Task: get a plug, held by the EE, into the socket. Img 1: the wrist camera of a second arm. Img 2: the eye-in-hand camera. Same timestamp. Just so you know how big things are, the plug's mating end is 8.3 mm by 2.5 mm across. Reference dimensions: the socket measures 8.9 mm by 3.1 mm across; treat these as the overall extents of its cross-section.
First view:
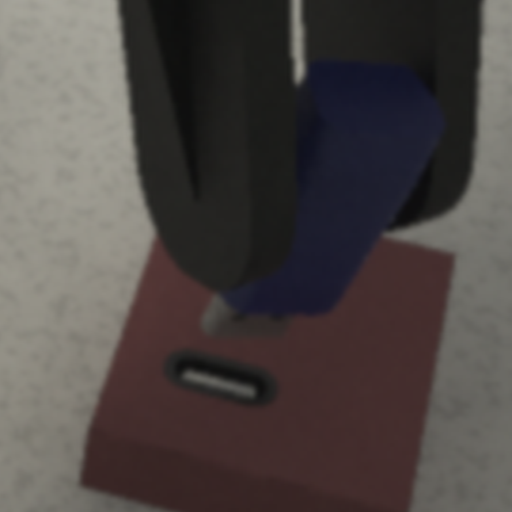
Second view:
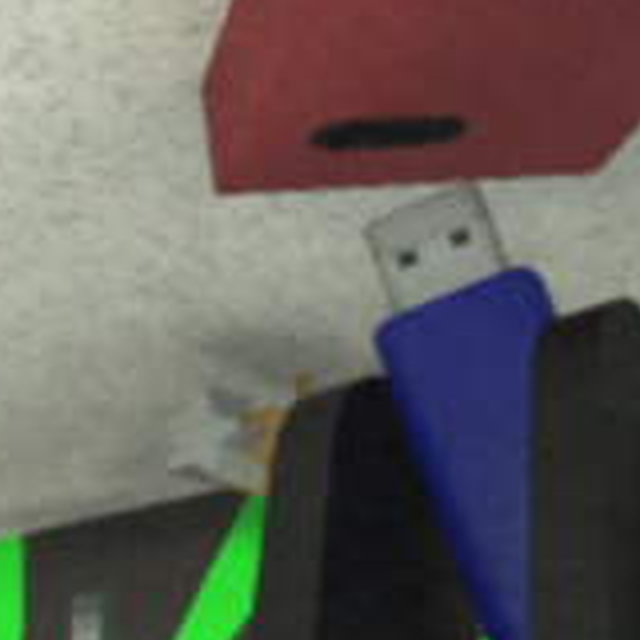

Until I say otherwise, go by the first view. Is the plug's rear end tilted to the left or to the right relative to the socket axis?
right
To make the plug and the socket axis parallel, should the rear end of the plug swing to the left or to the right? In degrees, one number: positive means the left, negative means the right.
+11
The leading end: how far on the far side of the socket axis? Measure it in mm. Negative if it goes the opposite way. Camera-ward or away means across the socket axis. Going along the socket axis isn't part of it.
+1.1
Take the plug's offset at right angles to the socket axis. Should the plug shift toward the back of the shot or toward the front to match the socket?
Toward the front
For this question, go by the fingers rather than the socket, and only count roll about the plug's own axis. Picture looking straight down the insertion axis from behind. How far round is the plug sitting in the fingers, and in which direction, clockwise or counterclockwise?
17° clockwise
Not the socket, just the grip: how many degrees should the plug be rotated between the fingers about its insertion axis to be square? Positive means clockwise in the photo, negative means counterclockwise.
-17°
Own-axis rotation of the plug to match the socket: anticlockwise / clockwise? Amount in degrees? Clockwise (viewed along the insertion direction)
clockwise, 27 degrees
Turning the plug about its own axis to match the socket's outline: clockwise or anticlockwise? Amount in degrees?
clockwise, 27 degrees
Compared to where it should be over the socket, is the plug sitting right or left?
right
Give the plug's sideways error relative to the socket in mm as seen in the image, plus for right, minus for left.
+0.9 mm
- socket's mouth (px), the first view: (220, 377)
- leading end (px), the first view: (242, 328)
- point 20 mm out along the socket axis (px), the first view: (257, 222)
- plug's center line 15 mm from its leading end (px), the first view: (305, 219)
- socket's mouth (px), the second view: (389, 132)
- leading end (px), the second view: (419, 206)
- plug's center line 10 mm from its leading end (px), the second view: (473, 346)
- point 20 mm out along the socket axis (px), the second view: (439, 421)
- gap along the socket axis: 5.8 mm
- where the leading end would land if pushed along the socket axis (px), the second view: (405, 125)
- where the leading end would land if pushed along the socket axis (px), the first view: (231, 371)
